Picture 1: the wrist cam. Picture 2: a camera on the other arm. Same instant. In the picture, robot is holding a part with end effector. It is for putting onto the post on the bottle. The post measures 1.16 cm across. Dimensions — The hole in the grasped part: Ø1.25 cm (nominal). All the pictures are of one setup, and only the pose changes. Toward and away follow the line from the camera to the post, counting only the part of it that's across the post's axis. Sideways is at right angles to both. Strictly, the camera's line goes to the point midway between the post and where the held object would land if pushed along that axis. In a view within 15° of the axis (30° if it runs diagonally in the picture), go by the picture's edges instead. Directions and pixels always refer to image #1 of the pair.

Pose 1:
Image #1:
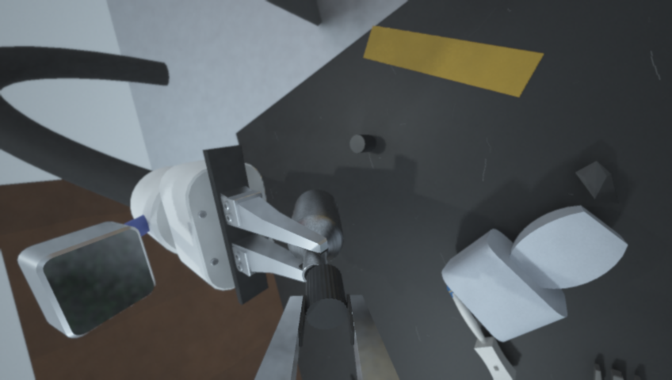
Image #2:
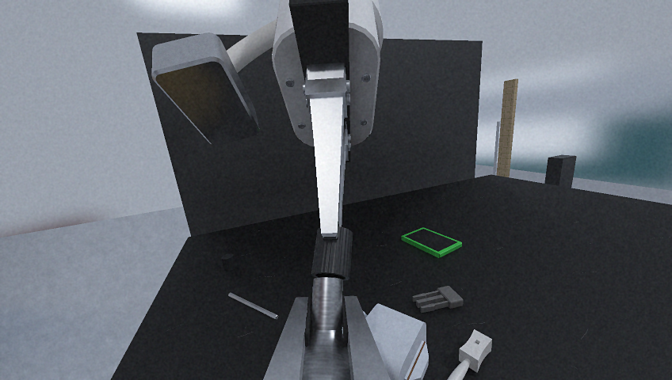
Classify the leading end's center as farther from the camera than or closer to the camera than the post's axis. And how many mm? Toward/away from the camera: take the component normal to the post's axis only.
Farther, 1 mm

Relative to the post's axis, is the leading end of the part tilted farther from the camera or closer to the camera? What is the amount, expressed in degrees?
Closer, 4 deg

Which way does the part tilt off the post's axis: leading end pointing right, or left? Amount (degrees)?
Left, 3 deg
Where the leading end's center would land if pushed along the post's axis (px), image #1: [323, 276]

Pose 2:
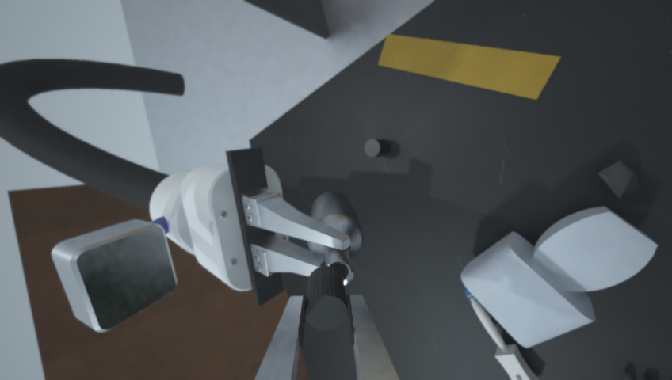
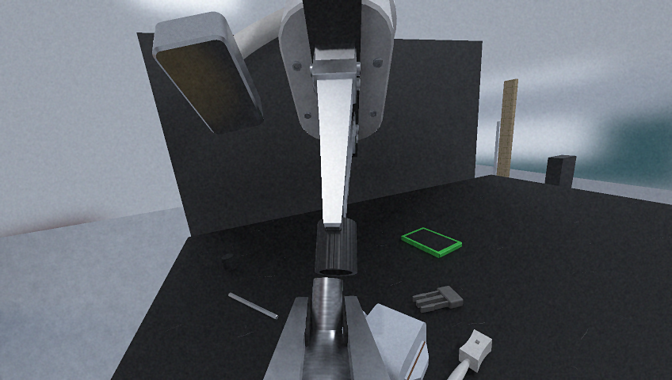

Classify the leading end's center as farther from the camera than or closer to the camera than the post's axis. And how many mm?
Farther, 3 mm

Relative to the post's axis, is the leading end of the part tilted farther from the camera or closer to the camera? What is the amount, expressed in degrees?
0 deg

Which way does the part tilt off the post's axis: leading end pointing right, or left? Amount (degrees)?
0 deg
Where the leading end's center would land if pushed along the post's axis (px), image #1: [326, 278]

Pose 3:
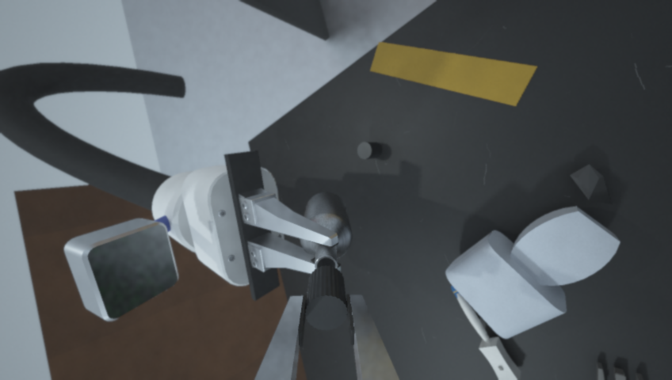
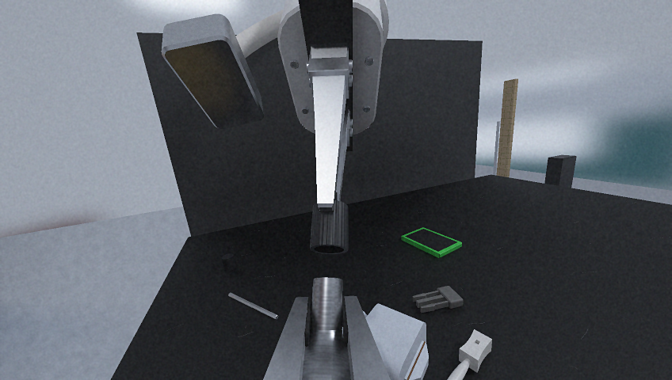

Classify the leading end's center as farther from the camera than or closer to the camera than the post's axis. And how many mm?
0 mm

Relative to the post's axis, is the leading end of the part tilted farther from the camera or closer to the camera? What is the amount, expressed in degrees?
0 deg

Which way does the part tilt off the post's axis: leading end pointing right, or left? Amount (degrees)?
0 deg
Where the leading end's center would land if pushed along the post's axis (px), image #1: [326, 266]

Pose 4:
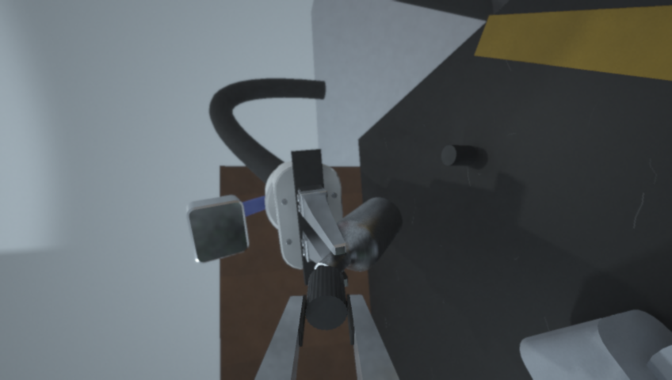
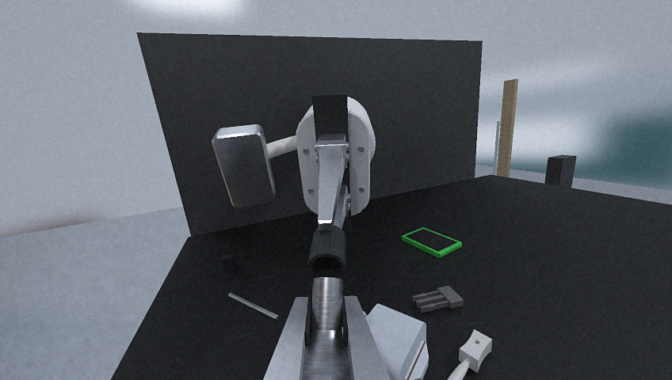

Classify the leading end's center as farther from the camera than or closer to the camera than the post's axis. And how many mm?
Closer, 4 mm

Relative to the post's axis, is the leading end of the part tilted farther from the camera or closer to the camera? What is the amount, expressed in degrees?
Farther, 22 deg

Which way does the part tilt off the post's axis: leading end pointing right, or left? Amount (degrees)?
Left, 25 deg
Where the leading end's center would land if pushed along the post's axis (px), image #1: [332, 274]
